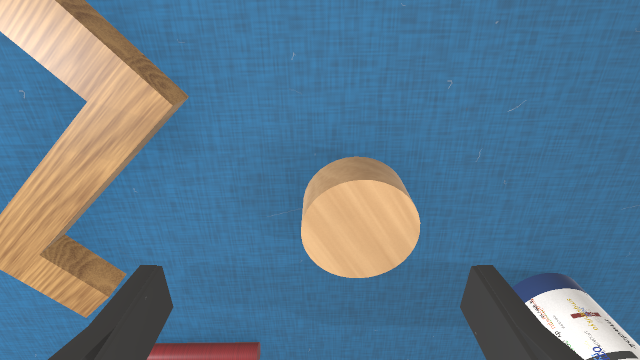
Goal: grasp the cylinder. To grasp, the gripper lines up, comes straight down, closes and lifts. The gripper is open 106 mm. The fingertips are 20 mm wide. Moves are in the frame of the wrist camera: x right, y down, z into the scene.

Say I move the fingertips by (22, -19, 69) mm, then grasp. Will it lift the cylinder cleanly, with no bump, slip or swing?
Yes.
